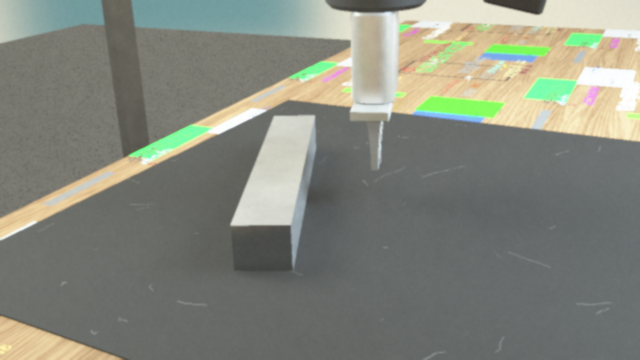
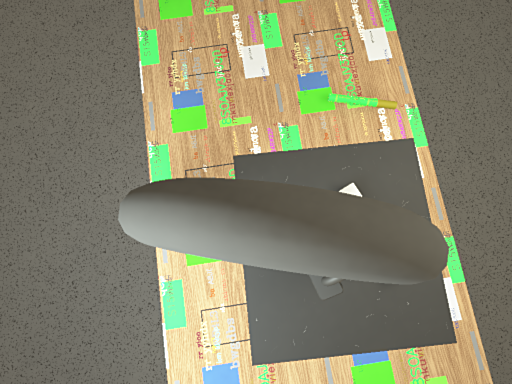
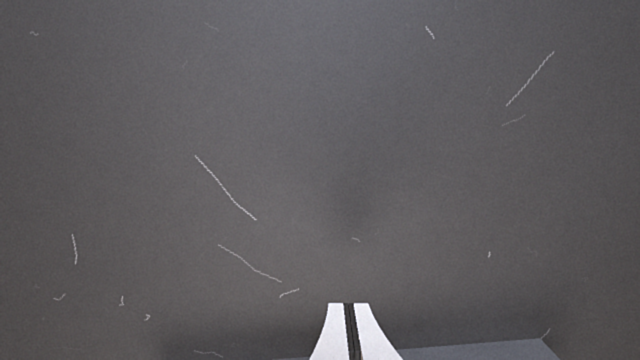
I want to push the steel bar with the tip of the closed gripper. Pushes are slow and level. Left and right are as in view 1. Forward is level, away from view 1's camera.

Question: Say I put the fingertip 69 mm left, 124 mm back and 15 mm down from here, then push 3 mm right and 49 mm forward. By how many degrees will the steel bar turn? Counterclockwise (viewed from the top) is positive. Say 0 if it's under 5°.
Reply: 0
